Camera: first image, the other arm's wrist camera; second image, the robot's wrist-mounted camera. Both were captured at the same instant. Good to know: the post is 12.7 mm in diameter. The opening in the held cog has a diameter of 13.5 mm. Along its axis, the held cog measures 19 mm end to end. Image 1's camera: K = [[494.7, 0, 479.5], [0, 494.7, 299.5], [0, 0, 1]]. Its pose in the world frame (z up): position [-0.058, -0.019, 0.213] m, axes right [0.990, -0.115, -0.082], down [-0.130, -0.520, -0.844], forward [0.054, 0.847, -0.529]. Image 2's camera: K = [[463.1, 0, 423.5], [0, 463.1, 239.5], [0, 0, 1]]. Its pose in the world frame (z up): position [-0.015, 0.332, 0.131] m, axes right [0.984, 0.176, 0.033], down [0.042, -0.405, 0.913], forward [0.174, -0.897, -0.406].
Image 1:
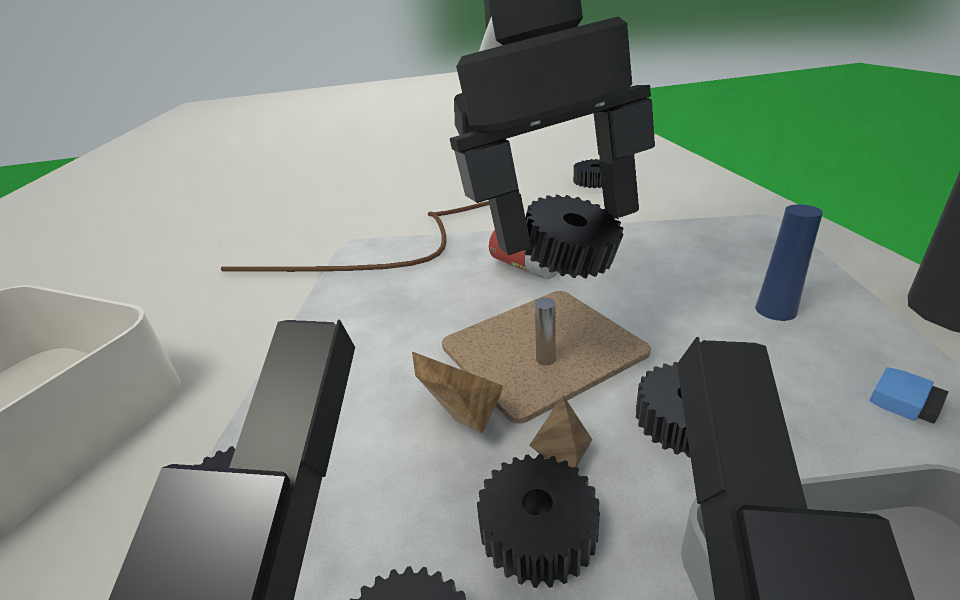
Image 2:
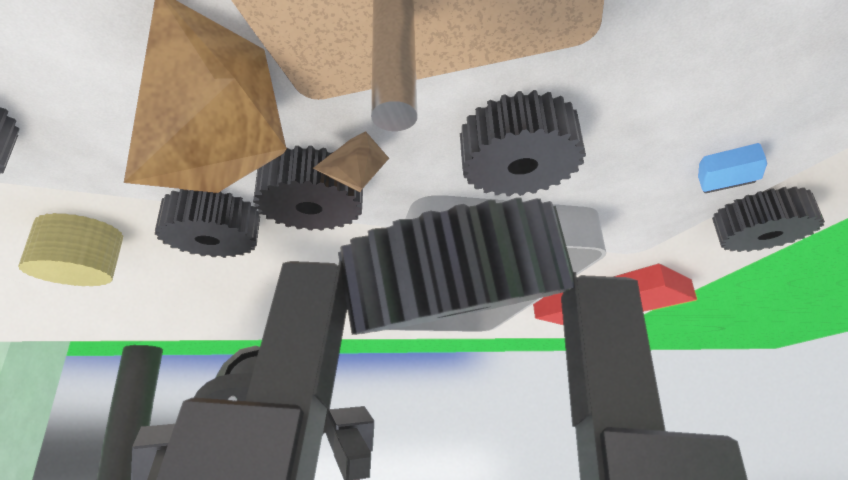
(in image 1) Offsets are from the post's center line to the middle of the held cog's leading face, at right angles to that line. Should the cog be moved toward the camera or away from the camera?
toward the camera
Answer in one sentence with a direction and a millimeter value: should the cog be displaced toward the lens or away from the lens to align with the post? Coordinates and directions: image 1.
It should be displaced 3 mm toward the lens.
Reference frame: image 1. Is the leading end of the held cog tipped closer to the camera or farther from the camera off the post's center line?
Farther
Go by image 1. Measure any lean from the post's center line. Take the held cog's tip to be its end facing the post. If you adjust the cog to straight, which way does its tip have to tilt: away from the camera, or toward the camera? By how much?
Toward the camera, 7 degrees
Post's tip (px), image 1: (545, 303)
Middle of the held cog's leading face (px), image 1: (566, 248)
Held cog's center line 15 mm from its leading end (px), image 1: (573, 226)
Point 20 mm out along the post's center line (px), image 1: (544, 274)
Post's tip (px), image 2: (394, 117)
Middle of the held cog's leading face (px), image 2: (446, 235)
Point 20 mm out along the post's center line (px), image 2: (395, 179)
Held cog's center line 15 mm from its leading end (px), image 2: (459, 294)
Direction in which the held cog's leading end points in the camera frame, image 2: [-0.20, -0.96, 0.20]
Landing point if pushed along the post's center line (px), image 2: (439, 121)
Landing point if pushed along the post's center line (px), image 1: (565, 300)
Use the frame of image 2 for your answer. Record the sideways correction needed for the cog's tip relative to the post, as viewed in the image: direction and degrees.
Right, 9°
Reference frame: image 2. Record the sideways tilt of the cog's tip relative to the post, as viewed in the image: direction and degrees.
Left, 9°
